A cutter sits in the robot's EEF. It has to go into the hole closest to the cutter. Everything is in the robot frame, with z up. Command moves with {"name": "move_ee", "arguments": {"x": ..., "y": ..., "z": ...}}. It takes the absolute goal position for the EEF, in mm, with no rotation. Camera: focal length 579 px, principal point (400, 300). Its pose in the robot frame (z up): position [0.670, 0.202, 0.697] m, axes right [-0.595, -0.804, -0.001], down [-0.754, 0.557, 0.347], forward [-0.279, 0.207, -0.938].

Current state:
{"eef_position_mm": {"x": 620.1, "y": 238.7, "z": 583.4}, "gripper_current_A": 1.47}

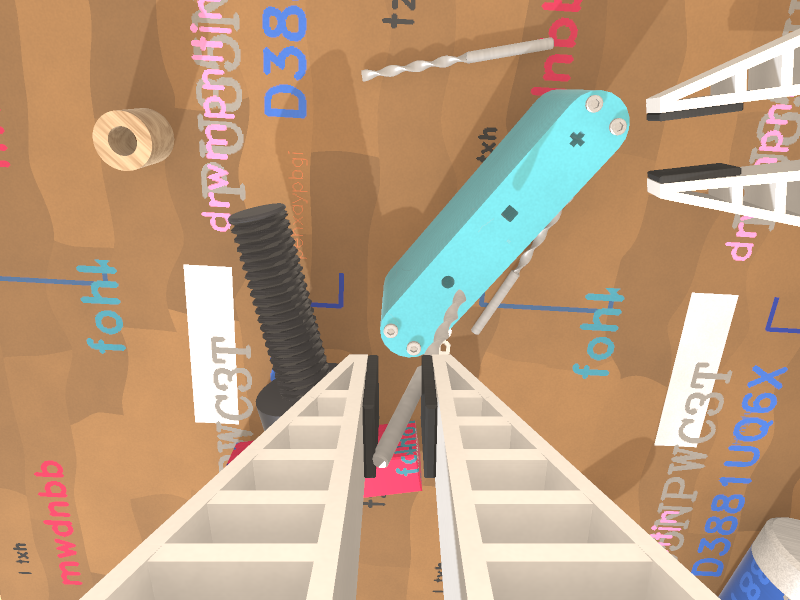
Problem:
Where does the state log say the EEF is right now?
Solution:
{"x": 620.1, "y": 238.7, "z": 583.4}
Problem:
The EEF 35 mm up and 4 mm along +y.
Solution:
{"name": "move_ee", "arguments": {"x": 620.1, "y": 242.7, "z": 618.4}}
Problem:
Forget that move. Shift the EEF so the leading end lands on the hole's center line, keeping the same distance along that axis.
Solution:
{"name": "move_ee", "arguments": {"x": 620.5, "y": 241.7, "z": 583.4}}
